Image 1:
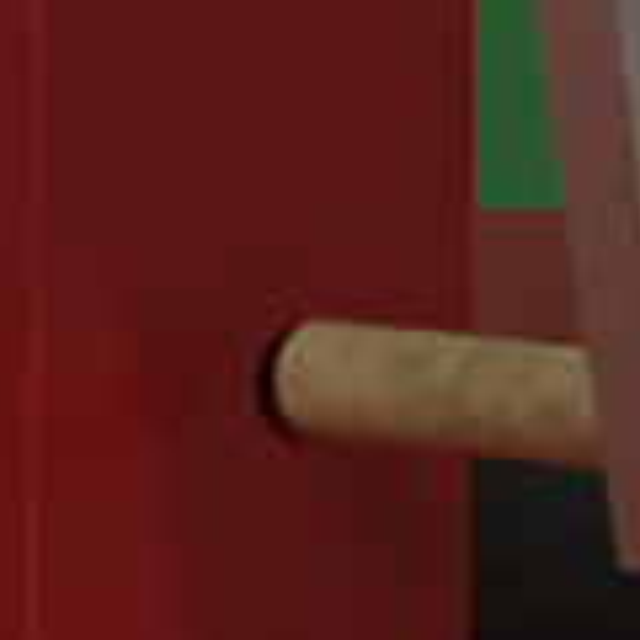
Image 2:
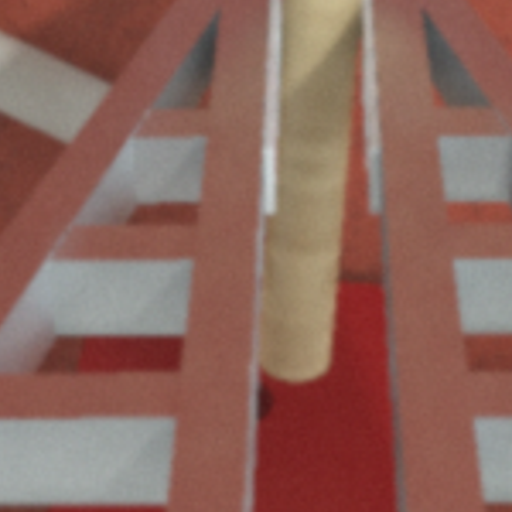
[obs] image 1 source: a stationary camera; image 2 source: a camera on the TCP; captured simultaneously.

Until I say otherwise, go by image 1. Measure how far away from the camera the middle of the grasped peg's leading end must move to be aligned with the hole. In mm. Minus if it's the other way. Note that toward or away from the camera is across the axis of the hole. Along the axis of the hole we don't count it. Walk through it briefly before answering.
Image 1: tip at [316, 376], hole at [297, 385]
Image 2: tip at [293, 357], hole at [236, 399]
Let g be the gap along the axis, d the offset away from image 1's camera, and s the offset downward in image 1
s ≈ -0.5 mm
In image 1 it looks 0.9 mm out along the axis: 0.72 g + 0.7 d = 0.9
In image 2 it looks 4.2 mm across the axis (right is positive): -0.99 d + 0.13 s = 4.2
Solving: g = 5.4 mm, d = -4.3 mm
=> 4.3

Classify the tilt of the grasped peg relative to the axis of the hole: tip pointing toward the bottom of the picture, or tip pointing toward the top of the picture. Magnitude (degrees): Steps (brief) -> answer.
Tip at [316, 376]
10 mm back along its center line: [463, 393]
If it were straight, that would be at [463, 393]
The difference has a component of 0.0 px toward the top of the picture
At about 20.49 px/mm, that's 0.0 / 20.49 = 0.0 mm
Its tail end leans asin(0.0 / 10) = 0° that way
=> 0°
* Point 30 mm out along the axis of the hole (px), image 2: [257, 72]
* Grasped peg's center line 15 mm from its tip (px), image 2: [306, 195]
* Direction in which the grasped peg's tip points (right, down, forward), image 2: [-0.07, 0.89, 0.46]
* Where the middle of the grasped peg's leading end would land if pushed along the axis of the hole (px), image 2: [288, 411]
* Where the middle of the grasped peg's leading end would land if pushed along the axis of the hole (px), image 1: [239, 367]
